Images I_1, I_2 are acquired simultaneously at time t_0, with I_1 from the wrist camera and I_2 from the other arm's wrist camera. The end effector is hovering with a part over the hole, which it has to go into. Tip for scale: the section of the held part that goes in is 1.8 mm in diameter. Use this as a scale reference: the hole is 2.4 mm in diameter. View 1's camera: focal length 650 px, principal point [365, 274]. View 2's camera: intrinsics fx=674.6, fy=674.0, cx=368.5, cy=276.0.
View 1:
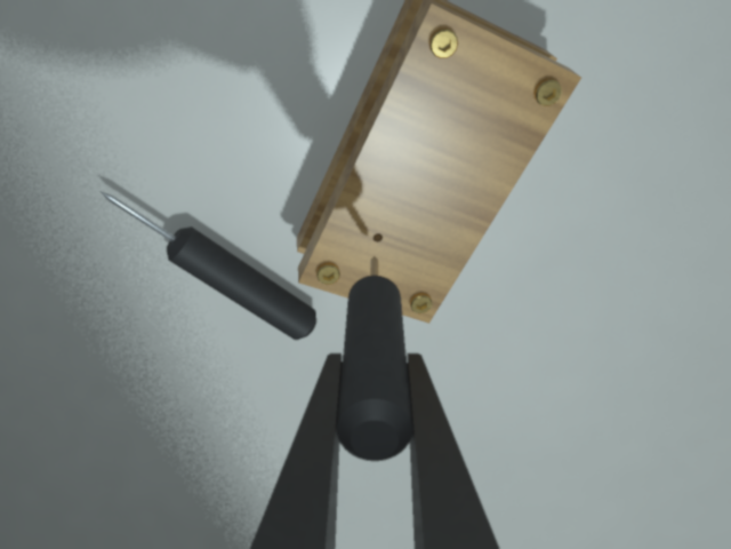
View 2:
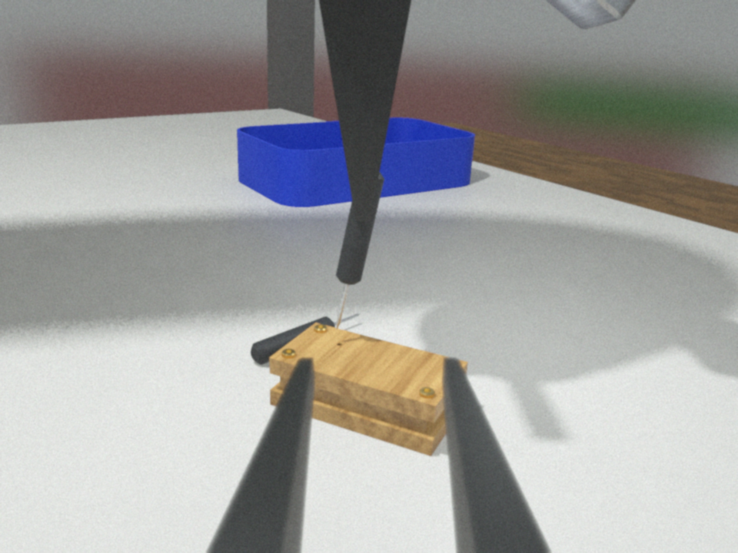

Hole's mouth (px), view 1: [377, 237]
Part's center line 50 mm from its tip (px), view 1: [374, 374]
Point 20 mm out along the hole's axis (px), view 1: [390, 285]

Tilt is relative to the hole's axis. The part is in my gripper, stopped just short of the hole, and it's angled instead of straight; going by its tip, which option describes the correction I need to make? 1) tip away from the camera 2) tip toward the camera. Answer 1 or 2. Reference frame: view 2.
1

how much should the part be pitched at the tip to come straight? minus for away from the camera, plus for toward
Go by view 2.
-6.7°
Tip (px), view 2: [336, 329]
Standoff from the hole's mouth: 0.59 cm
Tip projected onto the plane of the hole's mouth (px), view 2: [336, 342]
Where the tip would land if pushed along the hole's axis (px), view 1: [371, 243]
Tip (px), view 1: [374, 256]
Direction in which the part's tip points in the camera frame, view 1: [0.01, -0.40, 0.92]
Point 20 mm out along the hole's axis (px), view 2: [340, 299]
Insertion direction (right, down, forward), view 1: [-0.11, -0.55, 0.83]
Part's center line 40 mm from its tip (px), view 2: [357, 236]
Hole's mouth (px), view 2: [339, 344]

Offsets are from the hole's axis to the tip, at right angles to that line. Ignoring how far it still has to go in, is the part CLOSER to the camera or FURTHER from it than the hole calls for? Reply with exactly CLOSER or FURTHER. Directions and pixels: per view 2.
FURTHER

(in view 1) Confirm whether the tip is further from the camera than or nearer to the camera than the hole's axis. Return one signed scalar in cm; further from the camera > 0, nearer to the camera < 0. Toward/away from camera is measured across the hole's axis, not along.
0.10
